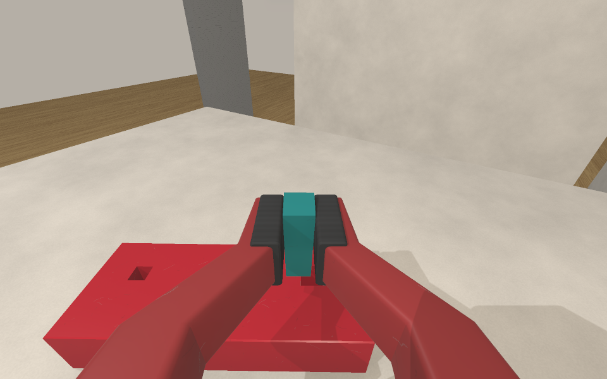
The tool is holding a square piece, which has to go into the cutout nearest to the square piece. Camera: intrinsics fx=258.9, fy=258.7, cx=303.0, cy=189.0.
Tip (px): (298, 265)
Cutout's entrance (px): (312, 275)
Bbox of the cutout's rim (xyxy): [300, 265, 325, 286]
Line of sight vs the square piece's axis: 29.6°
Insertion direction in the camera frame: [-0.01, 0.84, 0.55]
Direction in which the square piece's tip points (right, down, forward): [-0.02, 0.72, 0.70]
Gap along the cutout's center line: 9.7 mm
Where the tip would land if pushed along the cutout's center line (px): (298, 279)
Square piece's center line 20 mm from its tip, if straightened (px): (298, 229)

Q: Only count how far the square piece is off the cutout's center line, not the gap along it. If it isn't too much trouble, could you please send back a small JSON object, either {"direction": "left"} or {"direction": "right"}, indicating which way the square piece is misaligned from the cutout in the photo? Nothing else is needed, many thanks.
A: {"direction": "left"}

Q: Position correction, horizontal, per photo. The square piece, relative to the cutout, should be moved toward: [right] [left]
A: Right

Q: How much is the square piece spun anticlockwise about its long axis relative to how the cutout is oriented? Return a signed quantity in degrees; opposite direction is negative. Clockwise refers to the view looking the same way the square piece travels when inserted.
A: 1.4

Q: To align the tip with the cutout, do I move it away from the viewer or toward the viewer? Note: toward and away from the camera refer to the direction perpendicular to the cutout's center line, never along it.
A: Away

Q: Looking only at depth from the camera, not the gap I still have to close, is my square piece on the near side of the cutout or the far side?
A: It's on the near side.

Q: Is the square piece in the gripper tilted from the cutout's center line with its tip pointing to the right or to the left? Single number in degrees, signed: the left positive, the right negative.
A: 0.9

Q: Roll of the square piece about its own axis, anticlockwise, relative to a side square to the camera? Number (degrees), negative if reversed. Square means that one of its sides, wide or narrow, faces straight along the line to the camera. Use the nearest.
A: 0.5

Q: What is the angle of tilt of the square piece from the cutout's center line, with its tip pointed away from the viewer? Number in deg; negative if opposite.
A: 11.0

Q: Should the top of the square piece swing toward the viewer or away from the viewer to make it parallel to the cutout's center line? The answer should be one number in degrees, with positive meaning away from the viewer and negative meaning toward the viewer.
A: 11.0
